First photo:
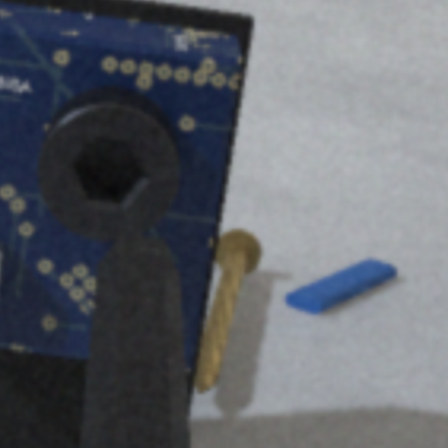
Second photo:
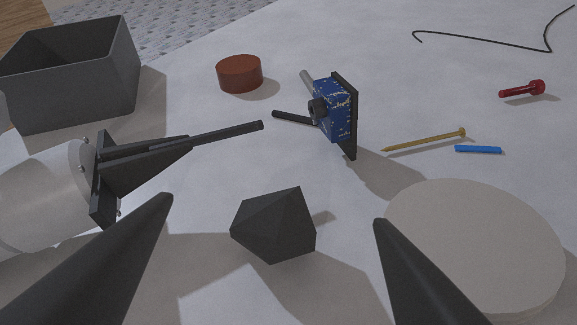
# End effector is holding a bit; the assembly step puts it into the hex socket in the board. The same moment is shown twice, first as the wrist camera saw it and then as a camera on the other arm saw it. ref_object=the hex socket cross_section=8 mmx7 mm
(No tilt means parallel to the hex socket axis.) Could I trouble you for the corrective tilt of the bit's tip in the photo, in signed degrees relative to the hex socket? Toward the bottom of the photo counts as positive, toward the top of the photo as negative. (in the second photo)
-2°
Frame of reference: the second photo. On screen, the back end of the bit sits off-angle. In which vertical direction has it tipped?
Up
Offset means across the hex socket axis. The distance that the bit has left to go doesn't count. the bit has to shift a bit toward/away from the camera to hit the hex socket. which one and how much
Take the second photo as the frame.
away, 4.2 mm
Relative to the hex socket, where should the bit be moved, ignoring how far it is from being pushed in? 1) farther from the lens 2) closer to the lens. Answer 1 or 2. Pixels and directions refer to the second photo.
1
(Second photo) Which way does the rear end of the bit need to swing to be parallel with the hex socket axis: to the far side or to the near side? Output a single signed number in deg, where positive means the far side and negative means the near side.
1
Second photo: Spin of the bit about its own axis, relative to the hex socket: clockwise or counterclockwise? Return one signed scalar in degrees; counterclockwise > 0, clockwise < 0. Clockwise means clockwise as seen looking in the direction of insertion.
1
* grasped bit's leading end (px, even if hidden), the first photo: (138, 269)
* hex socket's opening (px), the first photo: (108, 174)
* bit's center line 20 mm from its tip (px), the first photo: (137, 336)
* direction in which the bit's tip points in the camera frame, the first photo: [-0.03, -0.27, 0.96]
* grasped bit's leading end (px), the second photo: (262, 124)
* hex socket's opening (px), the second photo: (311, 110)
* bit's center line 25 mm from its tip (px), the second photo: (230, 132)
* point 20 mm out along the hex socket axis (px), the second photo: (287, 117)
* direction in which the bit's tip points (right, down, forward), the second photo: [0.94, -0.26, 0.23]
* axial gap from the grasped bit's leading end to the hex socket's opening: 41.0 mm
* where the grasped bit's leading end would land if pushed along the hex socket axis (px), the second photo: (313, 110)
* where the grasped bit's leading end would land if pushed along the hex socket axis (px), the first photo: (141, 159)
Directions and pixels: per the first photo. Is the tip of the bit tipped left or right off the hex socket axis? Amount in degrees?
0°
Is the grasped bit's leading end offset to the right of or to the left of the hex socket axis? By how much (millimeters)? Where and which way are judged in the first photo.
3.8 mm right
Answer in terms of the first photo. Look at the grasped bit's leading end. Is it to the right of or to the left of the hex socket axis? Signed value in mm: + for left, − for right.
-3.8
